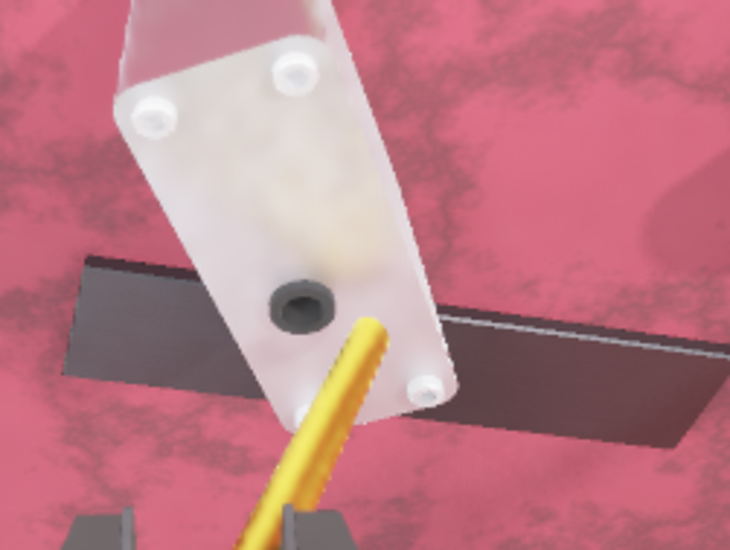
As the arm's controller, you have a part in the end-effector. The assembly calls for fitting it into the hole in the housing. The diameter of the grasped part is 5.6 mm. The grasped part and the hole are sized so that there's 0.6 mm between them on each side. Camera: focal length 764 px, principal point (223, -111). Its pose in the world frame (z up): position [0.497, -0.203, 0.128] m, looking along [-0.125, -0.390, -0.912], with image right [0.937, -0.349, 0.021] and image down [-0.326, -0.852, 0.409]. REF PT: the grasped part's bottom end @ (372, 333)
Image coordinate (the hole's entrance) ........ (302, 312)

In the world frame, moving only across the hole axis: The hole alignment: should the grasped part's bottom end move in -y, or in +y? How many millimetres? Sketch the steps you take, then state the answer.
Move right ≈ -9.9 mm, along [0.98, -0.18, 0.00]
Move away from the camera ≈ -1.5 mm, along [-0.18, -0.98, 0.00]
y: -9.9 × -0.18 + -1.5 × -0.98 = 3.3 mm
=> +y, 3.3 mm

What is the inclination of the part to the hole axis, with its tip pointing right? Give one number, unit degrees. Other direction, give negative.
+24

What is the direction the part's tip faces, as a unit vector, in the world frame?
[0.33, -0.46, -0.82]

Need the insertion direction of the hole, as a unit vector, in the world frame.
[0.00, 0.00, -1.00]

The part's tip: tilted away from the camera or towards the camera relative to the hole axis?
away

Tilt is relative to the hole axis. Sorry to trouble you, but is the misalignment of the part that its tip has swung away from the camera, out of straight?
Yes

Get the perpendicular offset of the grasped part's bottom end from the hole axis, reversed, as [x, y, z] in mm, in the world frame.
[-9.5, 3.3, 0.0]

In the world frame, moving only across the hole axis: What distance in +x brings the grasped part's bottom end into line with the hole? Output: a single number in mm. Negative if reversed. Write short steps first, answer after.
Move right ≈ -9.9 mm, along [0.98, -0.18, 0.00]
Move away from the camera ≈ -1.5 mm, along [-0.18, -0.98, 0.00]
x: -9.9 × 0.98 + -1.5 × -0.18 = -9.4 mm
=> -9.4
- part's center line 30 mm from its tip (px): (299, 479)
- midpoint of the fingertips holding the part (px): (208, 544)
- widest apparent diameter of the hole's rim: 44 px
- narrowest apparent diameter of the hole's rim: 30 px
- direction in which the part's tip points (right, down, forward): [0.45, -0.05, 0.89]
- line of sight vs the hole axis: 53°
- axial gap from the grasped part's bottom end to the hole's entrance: 3.9 mm
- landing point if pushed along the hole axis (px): (367, 309)
